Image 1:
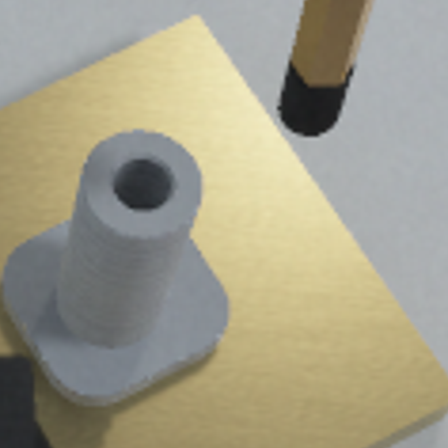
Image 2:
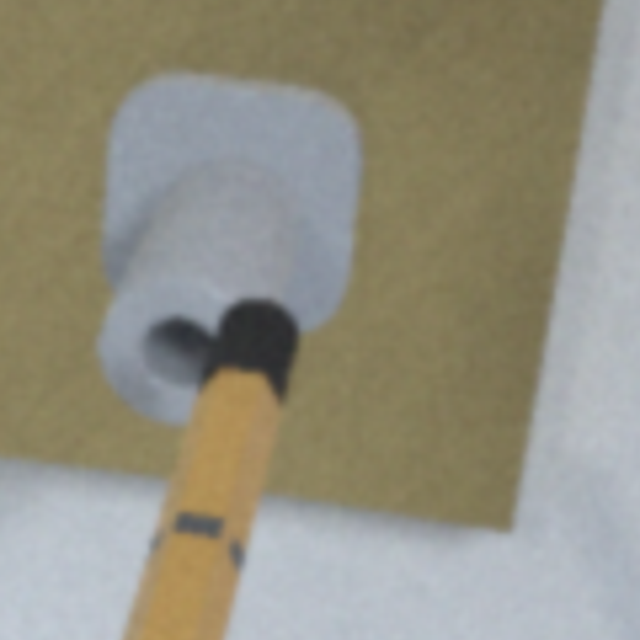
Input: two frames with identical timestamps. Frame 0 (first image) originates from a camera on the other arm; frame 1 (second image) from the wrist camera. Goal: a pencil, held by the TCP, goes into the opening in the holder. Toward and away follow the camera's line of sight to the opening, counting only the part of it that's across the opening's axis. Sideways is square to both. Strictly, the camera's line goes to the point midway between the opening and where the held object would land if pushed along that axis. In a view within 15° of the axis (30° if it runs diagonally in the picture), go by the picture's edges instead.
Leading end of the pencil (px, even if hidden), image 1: (308, 112)
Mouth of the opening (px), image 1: (142, 183)
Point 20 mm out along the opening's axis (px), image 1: (161, 116)
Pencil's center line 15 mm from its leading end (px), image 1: (322, 59)
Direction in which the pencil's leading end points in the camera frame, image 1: [0.10, 0.32, 0.94]
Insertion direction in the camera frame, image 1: [0.01, 0.36, 0.93]
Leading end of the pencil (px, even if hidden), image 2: (260, 328)
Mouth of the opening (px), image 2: (179, 355)
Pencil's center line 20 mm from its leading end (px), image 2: (231, 431)
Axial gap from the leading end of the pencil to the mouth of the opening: 25 mm
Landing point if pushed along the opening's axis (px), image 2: (288, 240)
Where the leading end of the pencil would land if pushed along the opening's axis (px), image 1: (272, 194)
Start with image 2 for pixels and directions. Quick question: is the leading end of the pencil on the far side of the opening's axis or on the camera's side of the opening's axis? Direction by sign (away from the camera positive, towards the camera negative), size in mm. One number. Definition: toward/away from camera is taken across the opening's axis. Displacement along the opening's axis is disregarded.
-18
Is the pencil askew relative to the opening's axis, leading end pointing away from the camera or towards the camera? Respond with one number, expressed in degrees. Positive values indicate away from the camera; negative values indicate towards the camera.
-6
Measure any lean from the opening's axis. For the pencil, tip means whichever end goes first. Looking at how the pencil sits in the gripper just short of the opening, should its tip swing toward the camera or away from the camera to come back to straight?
Its tip should swing 6° away from the camera.
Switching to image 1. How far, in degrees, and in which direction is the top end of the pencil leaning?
4° to the left
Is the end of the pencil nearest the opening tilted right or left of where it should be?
right
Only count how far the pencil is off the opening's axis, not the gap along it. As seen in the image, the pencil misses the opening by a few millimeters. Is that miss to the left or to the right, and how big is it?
To the right, 18 mm
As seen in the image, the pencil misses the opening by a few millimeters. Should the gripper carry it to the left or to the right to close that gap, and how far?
To the left, 18 mm
